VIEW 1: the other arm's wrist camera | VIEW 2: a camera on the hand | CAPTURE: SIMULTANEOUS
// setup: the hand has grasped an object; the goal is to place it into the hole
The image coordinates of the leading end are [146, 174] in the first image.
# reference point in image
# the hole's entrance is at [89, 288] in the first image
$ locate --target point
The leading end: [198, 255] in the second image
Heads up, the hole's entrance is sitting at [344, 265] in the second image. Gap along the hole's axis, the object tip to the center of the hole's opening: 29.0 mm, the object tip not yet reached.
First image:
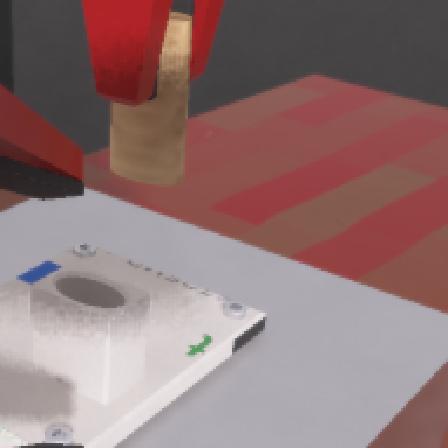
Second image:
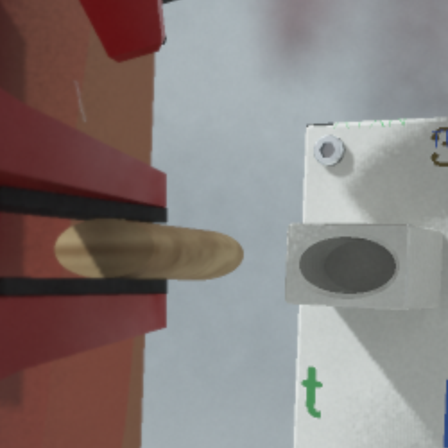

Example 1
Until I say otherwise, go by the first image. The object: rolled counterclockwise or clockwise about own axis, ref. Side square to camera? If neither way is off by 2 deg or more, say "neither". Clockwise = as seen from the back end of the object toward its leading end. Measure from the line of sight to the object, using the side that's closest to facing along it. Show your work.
Across its leading end, its midline runs from [113, 165] to [180, 183]
Square to the camera, that would run from [105, 173] to [187, 174]
So it's rolled about 33° clockwise
Answer: Clockwise

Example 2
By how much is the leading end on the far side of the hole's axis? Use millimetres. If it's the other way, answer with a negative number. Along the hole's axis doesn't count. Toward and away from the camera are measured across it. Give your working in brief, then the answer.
The first image: leading end at [146, 174], hole at [89, 288]
The second image: leading end at [198, 255], hole at [344, 265]
Let g be the gap along the axis, d the offset away from the first image's camera, and s the offset to the right in the first image
s ≈ 9.7 mm
In the first image it looks 20.8 mm out along the axis: 0.86 g + 0.5 d - 0.02 s = 20.8
In the second image it looks -0.3 mm across the axis (down is positive): 0.79 d + 0.62 s = -0.3
Solving: g = 29.1 mm, d = -8.0 mm
Answer: -8.0

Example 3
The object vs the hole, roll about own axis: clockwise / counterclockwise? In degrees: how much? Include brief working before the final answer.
Across its leading end, its midline runs from [113, 165] to [180, 183]
Matched to the hole, that would run from [114, 164] to [179, 183]
So it's rolled about 2° counterclockwise
Answer: Counterclockwise, 2 deg
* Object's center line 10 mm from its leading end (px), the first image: [148, 119]
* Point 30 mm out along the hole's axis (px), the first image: [94, 150]
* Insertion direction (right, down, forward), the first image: [0.01, 0.83, 0.56]
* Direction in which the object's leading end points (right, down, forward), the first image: [0.04, 0.83, 0.55]
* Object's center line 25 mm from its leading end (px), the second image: [113, 249]
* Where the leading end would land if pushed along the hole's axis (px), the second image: [275, 259]
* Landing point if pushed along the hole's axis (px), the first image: [137, 311]
